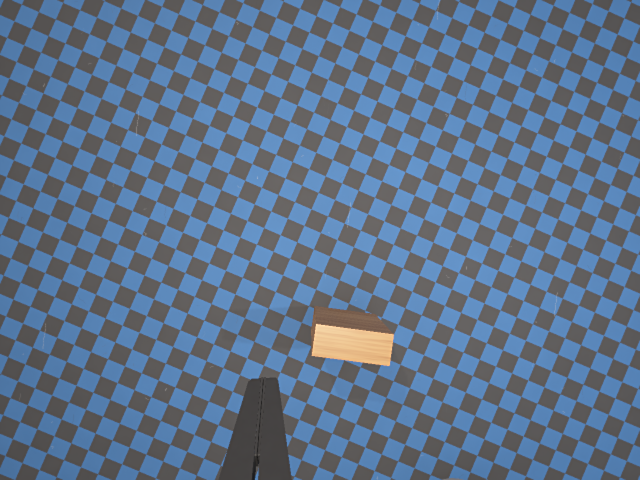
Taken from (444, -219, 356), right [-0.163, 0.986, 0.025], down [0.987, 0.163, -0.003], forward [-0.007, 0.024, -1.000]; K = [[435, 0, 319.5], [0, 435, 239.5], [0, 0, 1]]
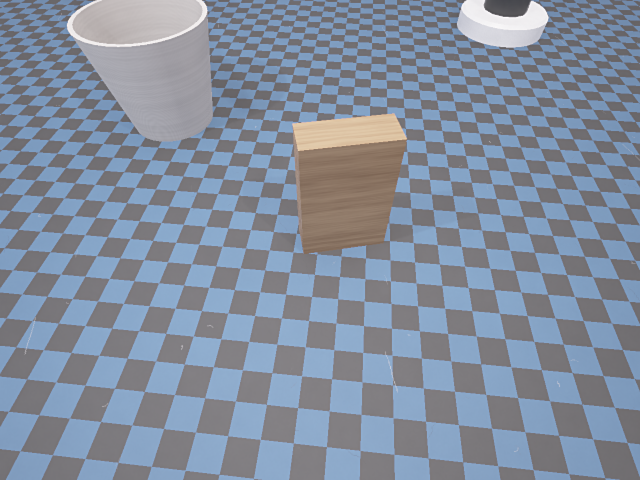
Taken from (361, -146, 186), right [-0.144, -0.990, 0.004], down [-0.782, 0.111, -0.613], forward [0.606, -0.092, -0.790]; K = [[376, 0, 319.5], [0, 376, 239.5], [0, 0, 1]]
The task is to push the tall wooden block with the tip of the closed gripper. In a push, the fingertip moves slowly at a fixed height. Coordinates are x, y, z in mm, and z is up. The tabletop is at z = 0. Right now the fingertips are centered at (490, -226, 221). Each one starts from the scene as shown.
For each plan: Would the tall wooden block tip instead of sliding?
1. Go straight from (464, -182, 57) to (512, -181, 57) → Yes
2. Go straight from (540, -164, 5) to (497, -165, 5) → No
